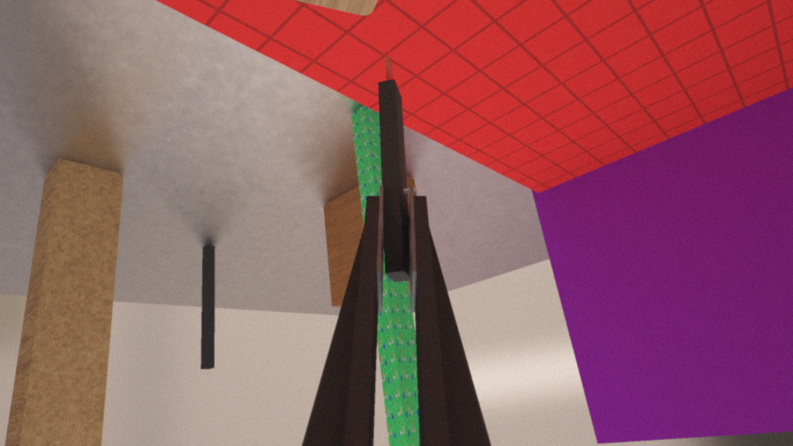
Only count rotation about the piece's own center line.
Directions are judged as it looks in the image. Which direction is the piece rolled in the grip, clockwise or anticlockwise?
Anticlockwise
